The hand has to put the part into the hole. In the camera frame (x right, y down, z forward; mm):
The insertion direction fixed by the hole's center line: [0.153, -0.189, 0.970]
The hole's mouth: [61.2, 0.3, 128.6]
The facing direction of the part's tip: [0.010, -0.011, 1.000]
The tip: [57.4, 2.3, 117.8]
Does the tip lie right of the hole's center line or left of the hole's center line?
left
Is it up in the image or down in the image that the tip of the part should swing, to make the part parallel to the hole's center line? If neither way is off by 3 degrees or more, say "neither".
up
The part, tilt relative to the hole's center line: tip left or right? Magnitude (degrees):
left, 8 degrees
